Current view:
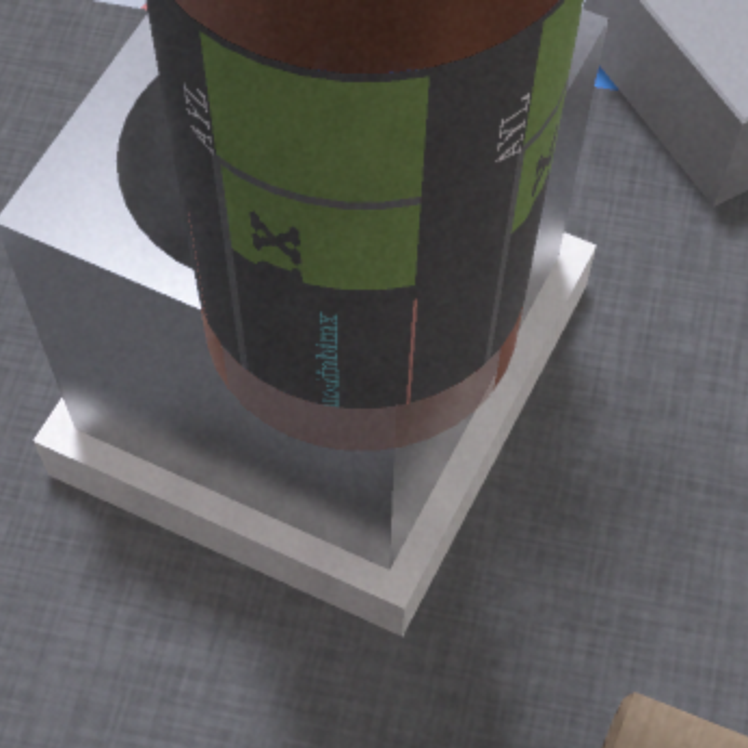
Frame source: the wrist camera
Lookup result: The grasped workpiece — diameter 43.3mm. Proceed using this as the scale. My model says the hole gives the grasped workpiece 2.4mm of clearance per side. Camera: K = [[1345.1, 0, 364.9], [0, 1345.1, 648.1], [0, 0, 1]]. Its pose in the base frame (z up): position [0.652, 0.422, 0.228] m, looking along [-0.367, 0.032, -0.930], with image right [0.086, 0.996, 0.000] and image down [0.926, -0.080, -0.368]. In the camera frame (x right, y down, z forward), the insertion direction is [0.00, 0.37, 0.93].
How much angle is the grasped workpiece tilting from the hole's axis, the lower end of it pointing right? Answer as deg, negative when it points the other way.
0
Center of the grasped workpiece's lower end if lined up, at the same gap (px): (279, 151)
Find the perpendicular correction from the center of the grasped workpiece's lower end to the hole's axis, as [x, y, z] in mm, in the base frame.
[-30.7, -9.5, 0.0]
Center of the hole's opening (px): (279, 153)
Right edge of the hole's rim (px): (441, 146)
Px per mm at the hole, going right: 6.8
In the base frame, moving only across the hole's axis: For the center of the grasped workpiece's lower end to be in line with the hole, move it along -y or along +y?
-y
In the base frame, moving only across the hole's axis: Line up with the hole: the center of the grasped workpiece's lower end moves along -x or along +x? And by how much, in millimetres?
-x, 30.7 mm
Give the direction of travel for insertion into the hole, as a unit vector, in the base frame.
[0.00, 0.00, -1.00]
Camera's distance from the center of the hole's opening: 21.2 cm
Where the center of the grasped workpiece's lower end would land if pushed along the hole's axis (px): (361, 323)
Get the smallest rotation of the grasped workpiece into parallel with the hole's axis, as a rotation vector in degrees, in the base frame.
[0, 0, 0]
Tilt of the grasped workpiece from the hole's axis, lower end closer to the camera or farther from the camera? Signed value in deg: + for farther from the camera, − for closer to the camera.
0
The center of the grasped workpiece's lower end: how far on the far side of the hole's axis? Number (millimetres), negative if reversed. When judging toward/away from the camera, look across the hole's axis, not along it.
-30.4
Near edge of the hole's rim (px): (284, 288)
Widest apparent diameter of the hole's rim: 324 px
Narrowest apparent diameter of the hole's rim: 256 px
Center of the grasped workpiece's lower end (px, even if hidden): (361, 321)
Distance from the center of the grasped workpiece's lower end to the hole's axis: 32.1 mm
